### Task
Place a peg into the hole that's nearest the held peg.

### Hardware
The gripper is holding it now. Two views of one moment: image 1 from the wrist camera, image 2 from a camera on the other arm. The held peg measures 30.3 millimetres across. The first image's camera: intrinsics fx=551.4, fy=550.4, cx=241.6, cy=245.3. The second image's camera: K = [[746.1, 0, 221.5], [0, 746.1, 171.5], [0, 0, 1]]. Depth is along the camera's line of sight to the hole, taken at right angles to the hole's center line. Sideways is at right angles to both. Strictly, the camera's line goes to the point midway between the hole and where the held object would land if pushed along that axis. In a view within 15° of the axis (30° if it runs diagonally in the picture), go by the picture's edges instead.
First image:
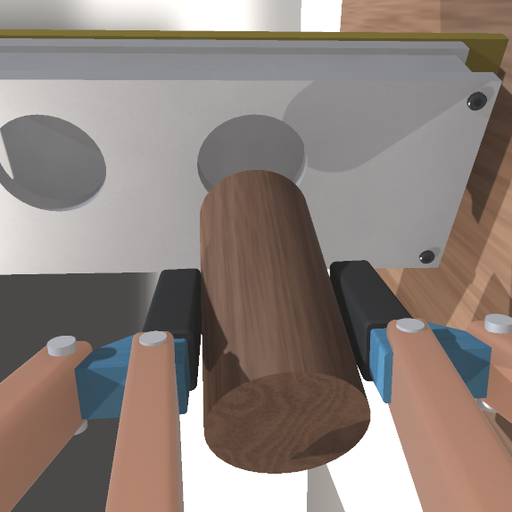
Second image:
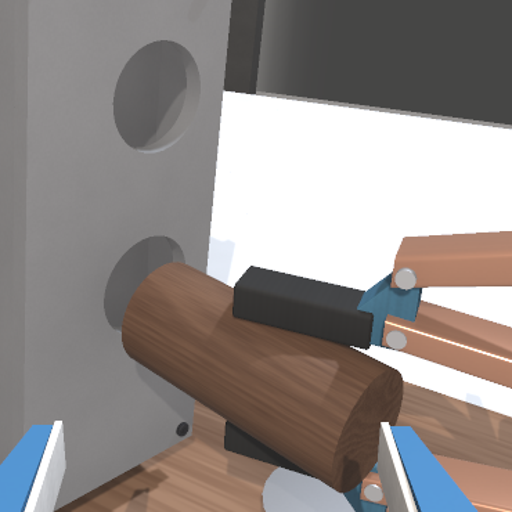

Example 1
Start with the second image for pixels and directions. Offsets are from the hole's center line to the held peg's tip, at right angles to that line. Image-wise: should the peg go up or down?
Up
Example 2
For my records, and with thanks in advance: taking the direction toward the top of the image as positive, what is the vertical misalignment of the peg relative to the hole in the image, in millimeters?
-4.3 mm
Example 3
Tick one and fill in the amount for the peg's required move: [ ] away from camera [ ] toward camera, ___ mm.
Away from camera, 6.1 mm
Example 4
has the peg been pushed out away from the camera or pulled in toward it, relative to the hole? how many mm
pulled in toward the camera, 6.1 mm
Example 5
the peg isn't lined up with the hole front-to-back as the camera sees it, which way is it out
forward, toward the camera
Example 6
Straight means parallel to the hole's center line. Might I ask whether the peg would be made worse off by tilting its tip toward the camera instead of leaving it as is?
Yes
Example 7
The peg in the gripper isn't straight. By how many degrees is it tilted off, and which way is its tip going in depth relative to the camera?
3.2°, tip toward the camera
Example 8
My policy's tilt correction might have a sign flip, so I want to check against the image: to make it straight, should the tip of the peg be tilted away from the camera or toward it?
The tip should be tilted away from the camera.
